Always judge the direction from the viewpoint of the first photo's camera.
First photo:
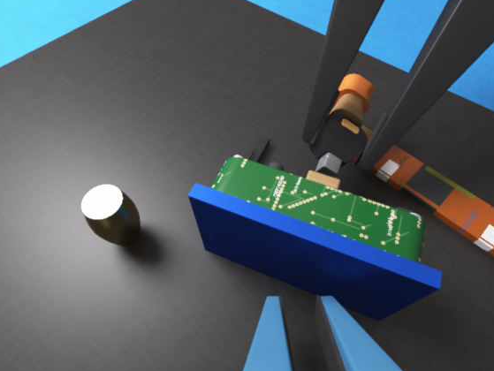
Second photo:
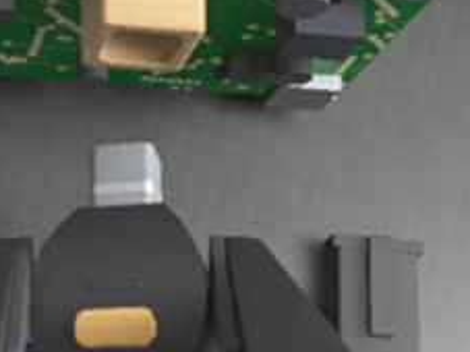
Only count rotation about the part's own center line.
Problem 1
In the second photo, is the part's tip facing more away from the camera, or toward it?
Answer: away
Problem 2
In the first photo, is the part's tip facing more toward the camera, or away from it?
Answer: toward
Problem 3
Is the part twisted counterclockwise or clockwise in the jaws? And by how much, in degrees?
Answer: 11 degrees clockwise
